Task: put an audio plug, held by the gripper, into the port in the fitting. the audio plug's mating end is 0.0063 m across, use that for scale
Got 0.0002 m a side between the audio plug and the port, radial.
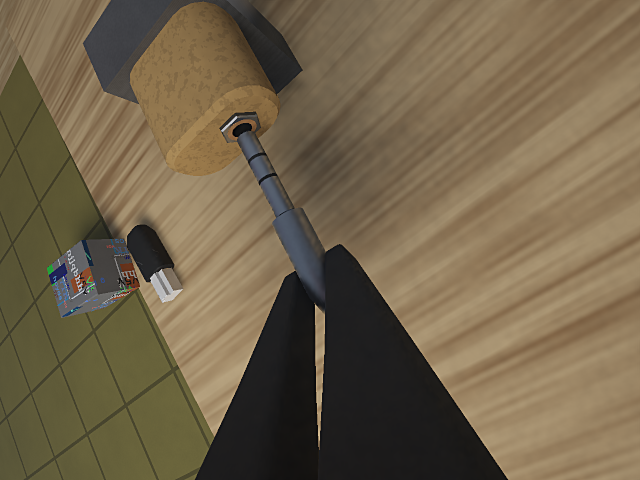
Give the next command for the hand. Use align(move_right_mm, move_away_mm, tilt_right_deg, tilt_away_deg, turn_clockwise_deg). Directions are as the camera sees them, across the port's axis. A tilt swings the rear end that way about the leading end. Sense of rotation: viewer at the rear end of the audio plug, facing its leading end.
align(0.0, 0.1, 0, -1, 0)
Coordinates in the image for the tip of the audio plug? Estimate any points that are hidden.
[245, 135]
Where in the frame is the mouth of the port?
[242, 130]
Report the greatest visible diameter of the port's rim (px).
21
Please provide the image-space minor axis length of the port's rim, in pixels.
12
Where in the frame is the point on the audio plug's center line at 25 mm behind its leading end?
[280, 202]
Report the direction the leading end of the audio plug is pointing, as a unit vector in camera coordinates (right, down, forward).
[-0.46, -0.87, 0.16]
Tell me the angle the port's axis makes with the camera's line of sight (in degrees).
57
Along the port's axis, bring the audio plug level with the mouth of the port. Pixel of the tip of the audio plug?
[242, 129]
